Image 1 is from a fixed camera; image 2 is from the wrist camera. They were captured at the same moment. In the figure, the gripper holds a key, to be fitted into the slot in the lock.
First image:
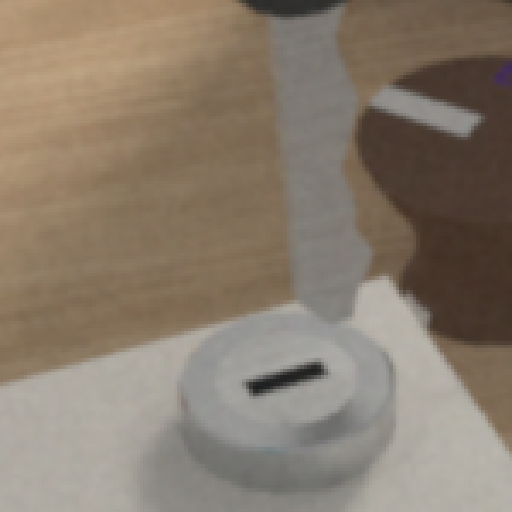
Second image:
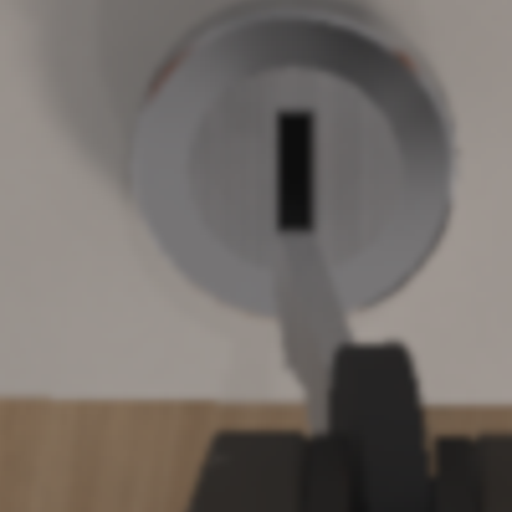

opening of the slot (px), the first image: [286, 378]
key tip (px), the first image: [337, 316]
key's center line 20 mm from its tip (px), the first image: [321, 136]
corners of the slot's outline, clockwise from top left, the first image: [242, 382], [320, 360], [330, 375], [252, 398]
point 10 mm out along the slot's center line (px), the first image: [283, 299]
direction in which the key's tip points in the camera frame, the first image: [0.09, 0.82, 0.56]
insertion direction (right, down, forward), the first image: [0.04, 0.75, 0.66]
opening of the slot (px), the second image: [295, 171]
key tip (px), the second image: [292, 280]
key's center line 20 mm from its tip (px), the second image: [327, 383]
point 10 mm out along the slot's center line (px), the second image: [290, 215]
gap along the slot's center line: 6.0 mm
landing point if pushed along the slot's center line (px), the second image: [294, 252]
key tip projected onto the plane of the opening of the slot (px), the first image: [338, 363]

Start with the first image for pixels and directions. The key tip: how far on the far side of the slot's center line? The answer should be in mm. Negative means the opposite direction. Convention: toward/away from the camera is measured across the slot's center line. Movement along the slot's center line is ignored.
+2.0

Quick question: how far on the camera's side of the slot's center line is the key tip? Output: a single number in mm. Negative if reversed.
-2.0

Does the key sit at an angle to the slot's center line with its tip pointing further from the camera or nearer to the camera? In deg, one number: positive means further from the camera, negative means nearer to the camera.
-7

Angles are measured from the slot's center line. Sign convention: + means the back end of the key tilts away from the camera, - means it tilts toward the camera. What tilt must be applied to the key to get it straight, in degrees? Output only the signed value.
-7
